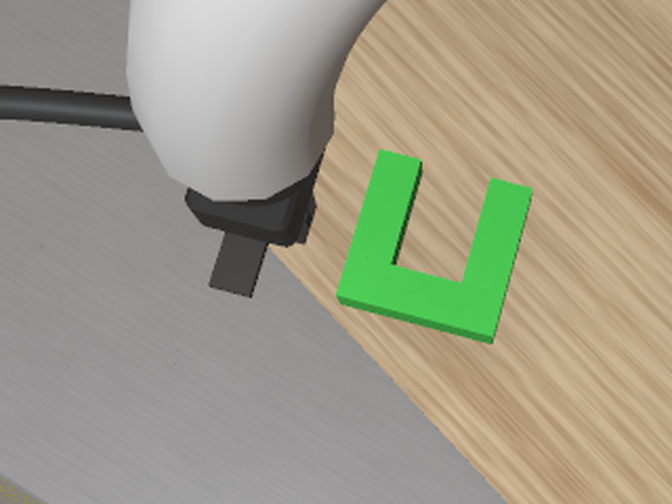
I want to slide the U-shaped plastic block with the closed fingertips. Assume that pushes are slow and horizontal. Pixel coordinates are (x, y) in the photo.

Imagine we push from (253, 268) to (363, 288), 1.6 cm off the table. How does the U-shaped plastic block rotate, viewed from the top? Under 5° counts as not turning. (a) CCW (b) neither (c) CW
a
